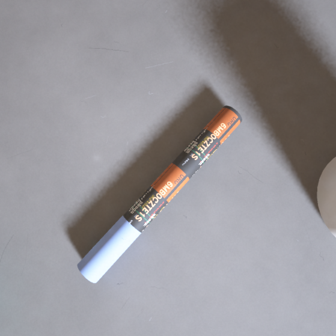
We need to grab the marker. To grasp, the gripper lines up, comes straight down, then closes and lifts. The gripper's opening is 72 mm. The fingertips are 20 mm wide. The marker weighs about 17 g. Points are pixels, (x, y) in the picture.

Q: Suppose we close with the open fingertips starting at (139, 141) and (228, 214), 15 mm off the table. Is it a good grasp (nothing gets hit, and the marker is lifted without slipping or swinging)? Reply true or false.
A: false
